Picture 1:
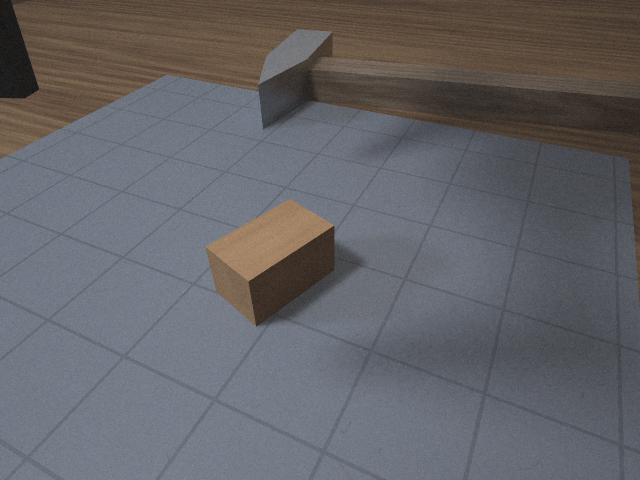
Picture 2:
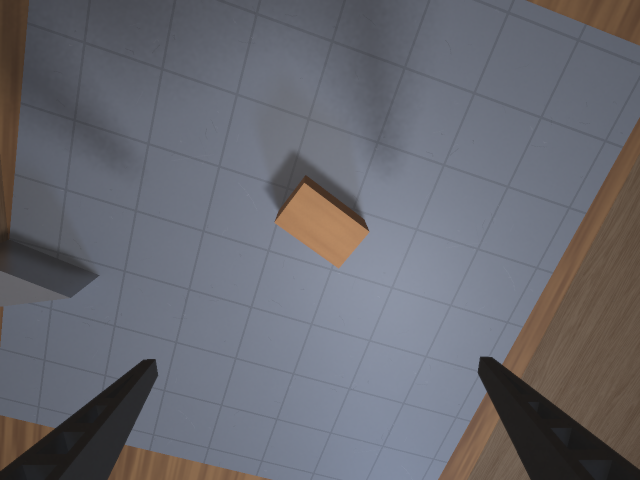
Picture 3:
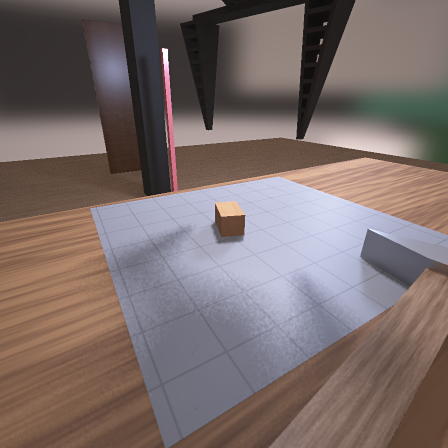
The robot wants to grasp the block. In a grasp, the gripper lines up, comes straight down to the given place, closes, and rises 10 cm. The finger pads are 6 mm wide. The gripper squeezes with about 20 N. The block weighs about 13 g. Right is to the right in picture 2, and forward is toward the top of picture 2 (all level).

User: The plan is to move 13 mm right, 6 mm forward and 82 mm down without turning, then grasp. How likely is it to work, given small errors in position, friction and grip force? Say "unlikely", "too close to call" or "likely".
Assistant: unlikely

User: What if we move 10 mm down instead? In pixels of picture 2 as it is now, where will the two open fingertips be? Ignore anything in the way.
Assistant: (168, 349) and (467, 346)

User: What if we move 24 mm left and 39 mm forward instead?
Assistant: (59, 258) and (415, 256)

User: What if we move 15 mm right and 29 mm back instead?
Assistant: (210, 436) and (511, 433)
